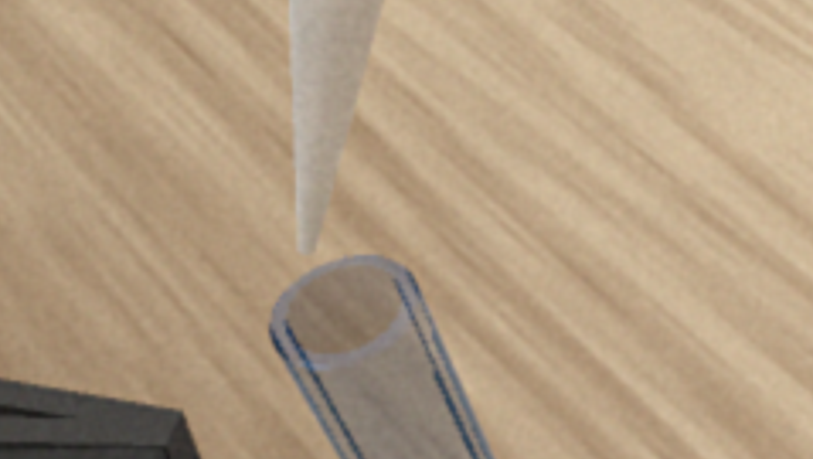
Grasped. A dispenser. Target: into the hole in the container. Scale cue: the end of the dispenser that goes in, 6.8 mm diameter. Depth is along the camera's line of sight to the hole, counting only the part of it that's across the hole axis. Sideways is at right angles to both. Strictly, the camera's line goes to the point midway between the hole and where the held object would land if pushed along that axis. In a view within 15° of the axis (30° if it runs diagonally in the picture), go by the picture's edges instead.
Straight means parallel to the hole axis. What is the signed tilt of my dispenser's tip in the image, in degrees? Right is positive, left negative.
-16°
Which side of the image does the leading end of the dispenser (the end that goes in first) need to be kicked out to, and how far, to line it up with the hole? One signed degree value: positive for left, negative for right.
-16°
